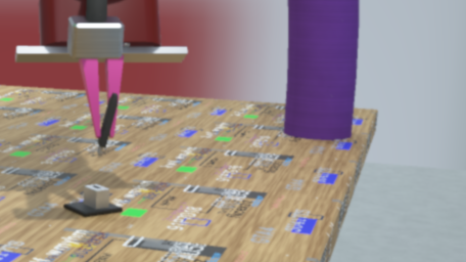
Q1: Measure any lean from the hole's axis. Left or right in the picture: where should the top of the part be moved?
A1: Left
